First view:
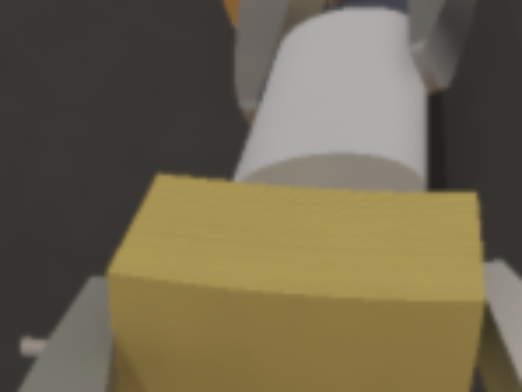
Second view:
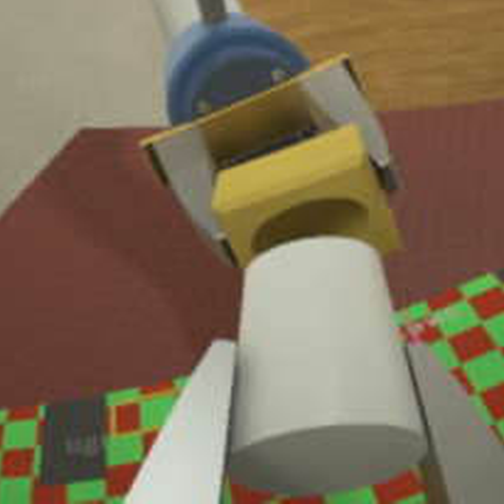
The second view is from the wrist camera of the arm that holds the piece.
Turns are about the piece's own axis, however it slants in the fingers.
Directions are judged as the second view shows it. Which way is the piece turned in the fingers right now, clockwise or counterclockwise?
counterclockwise
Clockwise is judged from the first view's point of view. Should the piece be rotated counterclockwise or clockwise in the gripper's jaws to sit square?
counterclockwise
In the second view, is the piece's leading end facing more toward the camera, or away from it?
away
